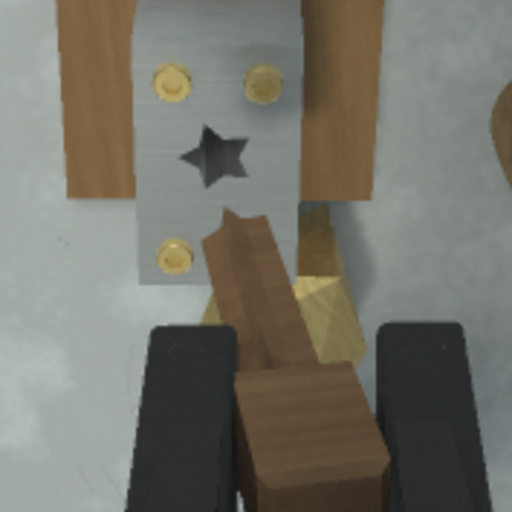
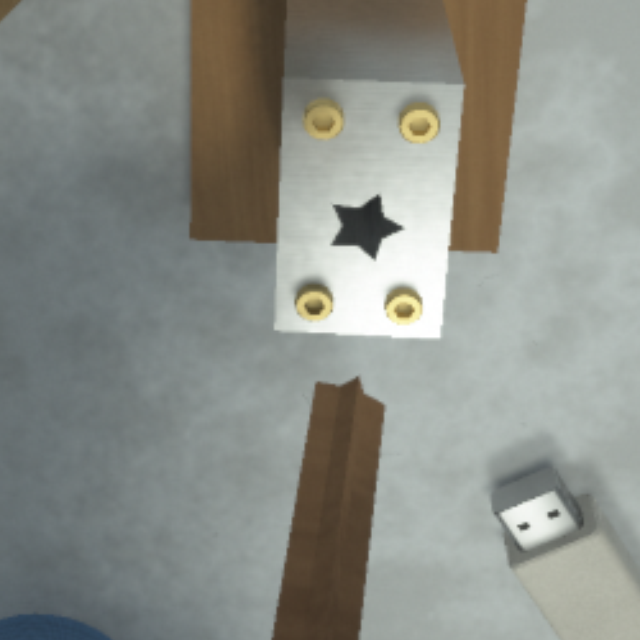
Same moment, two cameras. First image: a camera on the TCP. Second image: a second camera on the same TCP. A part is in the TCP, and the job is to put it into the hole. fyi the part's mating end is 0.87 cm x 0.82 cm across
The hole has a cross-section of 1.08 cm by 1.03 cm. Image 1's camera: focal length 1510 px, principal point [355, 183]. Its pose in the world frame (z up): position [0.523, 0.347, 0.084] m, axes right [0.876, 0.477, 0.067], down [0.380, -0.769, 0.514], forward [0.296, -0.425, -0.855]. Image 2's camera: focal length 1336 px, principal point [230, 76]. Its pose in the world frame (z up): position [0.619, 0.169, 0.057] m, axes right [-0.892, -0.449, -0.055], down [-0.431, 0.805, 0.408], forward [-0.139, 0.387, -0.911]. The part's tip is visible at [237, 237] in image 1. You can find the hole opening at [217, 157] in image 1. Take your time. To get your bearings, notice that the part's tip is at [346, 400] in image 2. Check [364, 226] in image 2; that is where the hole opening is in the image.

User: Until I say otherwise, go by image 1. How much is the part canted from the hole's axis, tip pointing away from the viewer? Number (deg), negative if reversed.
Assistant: 9

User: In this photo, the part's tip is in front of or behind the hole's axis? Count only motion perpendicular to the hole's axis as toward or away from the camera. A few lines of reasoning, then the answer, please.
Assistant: Image 1: tip at [237, 237], hole at [217, 157]
Image 2: tip at [346, 400], hole at [364, 226]
Let g be the gap along the axis, d the offset away from image 1's camera, and s the offset to the right in image 1
s ≈ 2.8 mm
In image 1 it looks 9.7 mm out along the axis: 0.5 g + 0.87 d - 0.01 s = 9.7
In image 2 it looks 20.3 mm out along the axis: 0.51 g - 0.85 d - 0.11 s = 20.3
Solving: g = 30.2 mm, d = -6.2 mm
Answer: in front

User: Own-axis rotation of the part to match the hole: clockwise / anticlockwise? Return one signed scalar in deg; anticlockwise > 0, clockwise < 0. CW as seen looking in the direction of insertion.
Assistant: -2

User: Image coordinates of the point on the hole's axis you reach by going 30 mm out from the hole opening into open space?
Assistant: [214, 277]

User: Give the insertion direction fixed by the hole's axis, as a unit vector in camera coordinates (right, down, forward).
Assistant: [-0.07, -0.51, 0.86]

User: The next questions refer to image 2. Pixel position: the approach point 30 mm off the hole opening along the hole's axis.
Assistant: [374, 357]

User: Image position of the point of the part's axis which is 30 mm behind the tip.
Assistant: [315, 622]

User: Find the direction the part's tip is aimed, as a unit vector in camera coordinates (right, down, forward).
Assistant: [0.18, -0.54, 0.82]

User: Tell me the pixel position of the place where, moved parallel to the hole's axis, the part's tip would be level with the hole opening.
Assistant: [341, 264]

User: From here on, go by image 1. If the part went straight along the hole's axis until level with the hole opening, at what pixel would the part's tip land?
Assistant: [237, 119]

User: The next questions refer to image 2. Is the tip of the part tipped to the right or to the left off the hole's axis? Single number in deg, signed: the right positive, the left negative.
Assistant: 8

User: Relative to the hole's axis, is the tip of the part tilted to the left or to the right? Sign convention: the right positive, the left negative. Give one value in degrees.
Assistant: 8

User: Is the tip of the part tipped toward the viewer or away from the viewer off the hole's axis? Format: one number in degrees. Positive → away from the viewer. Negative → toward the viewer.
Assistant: -9

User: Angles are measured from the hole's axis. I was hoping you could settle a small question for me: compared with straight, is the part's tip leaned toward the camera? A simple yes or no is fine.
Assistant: Yes
